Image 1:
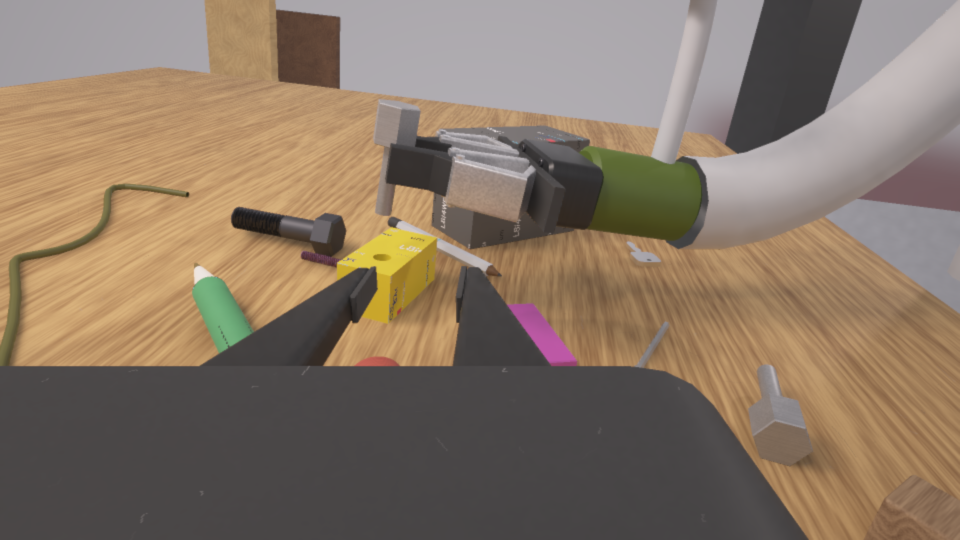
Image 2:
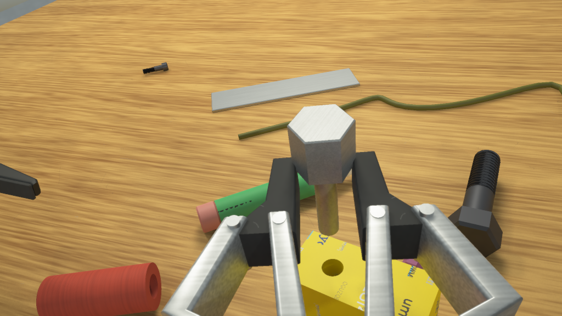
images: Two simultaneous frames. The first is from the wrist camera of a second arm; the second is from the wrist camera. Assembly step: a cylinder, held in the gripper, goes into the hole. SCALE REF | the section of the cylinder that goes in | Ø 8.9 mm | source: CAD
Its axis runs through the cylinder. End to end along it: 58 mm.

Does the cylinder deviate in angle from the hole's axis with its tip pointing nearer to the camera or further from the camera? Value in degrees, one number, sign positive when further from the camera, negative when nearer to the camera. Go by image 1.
-1
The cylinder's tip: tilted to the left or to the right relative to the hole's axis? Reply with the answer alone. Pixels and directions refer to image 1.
left
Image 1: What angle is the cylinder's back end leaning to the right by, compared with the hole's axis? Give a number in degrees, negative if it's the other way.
+6
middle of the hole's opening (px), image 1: (382, 257)
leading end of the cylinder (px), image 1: (383, 213)
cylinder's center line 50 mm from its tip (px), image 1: (397, 120)
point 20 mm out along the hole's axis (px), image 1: (383, 223)
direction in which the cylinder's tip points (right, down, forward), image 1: [-0.21, 0.91, 0.37]
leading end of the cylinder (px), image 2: (328, 227)
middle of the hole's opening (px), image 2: (332, 267)
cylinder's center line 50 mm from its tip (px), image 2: (322, 140)
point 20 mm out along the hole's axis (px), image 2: (330, 238)
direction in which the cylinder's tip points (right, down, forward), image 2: [0.12, 0.73, 0.67]
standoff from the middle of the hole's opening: 26.3 mm
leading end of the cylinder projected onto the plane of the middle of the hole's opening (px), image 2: (331, 266)
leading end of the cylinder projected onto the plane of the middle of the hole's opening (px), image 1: (381, 257)
